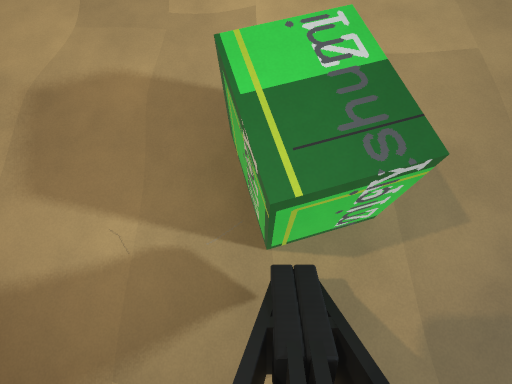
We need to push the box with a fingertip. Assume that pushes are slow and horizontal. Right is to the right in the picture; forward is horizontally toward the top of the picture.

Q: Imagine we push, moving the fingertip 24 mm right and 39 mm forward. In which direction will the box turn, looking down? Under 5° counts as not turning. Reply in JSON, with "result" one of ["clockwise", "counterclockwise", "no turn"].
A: {"result": "counterclockwise"}
